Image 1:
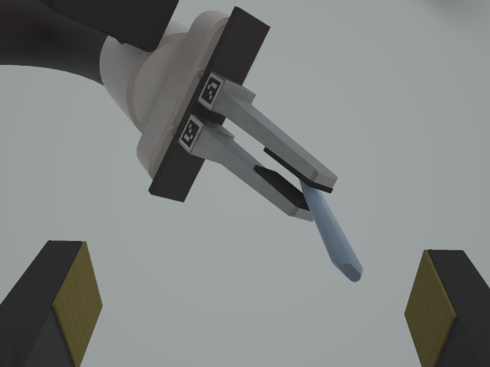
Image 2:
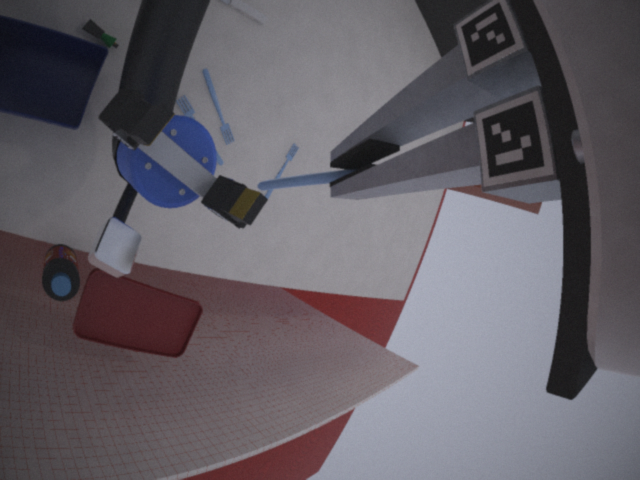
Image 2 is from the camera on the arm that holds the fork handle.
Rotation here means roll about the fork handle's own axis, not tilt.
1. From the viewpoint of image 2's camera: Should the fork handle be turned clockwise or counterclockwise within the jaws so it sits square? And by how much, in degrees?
clockwise, 20°

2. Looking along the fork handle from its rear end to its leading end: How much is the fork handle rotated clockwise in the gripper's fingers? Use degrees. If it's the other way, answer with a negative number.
-20

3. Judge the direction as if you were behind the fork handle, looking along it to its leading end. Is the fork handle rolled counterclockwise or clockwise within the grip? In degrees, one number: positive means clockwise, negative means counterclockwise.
-20

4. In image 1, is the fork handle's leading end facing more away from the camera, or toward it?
toward
